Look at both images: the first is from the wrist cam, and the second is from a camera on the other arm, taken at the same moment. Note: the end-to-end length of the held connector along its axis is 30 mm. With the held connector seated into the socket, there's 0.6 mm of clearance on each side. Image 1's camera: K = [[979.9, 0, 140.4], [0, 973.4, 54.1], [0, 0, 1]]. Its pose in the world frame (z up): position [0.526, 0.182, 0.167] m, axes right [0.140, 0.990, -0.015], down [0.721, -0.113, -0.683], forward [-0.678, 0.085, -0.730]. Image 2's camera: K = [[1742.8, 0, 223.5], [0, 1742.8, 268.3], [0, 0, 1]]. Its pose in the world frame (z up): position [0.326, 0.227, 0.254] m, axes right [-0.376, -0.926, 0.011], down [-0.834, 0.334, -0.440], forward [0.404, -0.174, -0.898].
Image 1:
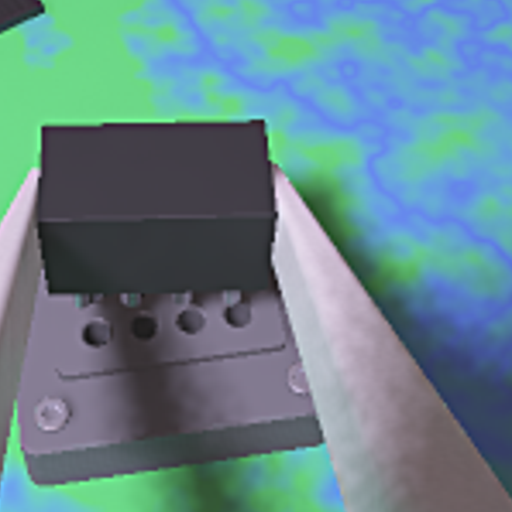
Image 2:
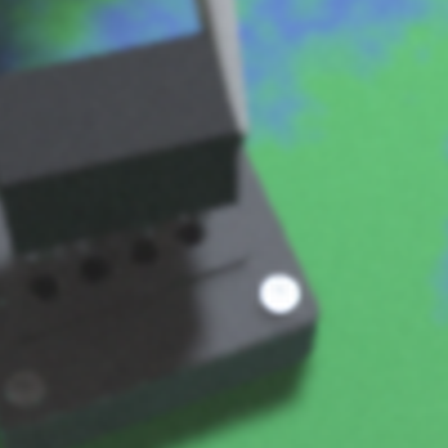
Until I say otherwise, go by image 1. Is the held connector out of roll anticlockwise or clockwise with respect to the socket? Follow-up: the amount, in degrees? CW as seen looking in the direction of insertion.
7° clockwise
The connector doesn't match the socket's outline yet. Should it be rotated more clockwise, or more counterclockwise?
It should be rotated more counterclockwise.
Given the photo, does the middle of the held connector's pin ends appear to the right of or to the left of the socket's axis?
Left
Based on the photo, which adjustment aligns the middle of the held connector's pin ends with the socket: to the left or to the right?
Right
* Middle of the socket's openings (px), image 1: (163, 301)
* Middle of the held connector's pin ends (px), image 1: (156, 276)
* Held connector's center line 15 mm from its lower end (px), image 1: (155, 225)
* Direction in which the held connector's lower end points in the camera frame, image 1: [0.02, 0.68, 0.73]
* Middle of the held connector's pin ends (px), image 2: (115, 210)
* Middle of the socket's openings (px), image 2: (109, 237)
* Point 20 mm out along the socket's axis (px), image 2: (102, 173)
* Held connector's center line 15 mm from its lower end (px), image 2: (110, 161)
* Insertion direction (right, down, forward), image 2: [-0.01, 0.44, 0.90]
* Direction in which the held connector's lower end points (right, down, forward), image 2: [-0.01, 0.44, 0.90]
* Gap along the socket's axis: 8.3 mm
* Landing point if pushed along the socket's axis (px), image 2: (117, 236)
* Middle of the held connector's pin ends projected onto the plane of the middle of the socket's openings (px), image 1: (156, 301)
